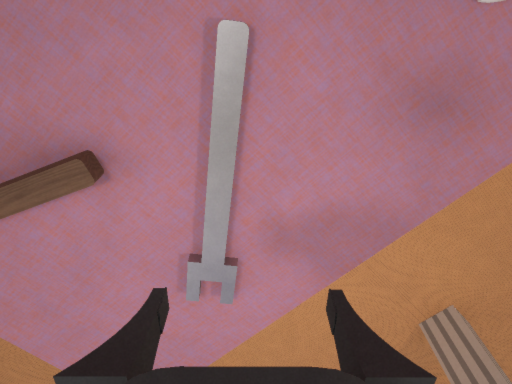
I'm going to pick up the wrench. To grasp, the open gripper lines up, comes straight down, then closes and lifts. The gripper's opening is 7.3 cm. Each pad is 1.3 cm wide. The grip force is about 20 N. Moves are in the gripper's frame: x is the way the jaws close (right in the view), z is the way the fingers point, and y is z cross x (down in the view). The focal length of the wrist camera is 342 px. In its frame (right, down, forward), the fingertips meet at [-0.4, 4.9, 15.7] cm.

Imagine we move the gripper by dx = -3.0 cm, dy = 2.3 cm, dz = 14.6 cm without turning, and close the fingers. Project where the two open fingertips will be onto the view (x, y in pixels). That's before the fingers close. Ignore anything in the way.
[173, 194] and [257, 195]

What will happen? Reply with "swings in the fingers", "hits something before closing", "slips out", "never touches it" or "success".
success

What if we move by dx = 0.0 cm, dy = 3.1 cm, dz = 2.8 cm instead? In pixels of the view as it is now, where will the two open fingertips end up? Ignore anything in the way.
[184, 303] and [311, 304]

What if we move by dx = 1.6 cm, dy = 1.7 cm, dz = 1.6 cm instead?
[209, 299] and [348, 300]
